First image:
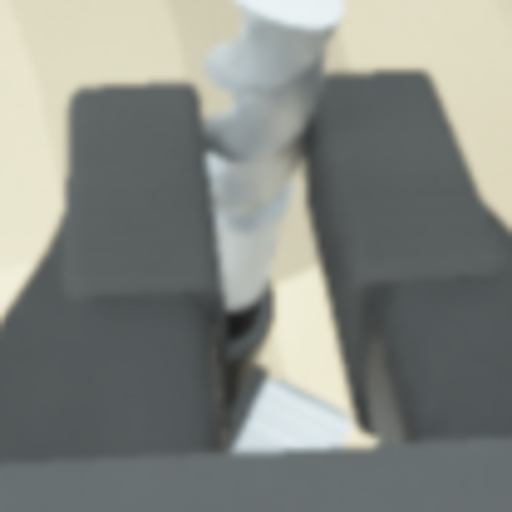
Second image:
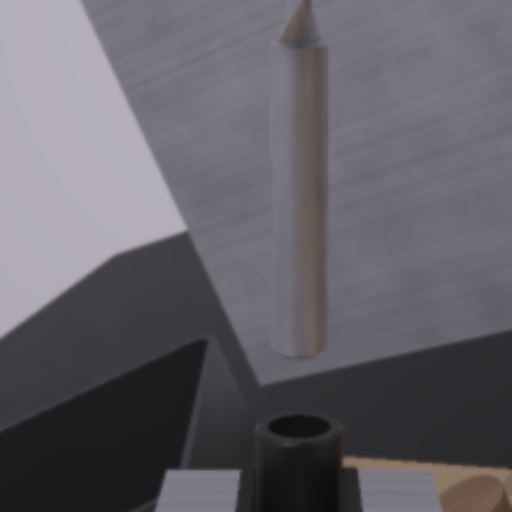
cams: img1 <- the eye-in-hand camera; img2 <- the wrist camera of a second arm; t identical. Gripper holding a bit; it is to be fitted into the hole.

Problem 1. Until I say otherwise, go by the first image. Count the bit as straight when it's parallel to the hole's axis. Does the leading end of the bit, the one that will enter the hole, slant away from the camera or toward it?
away
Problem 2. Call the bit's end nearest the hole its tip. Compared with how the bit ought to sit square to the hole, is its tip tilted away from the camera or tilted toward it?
Away from the camera
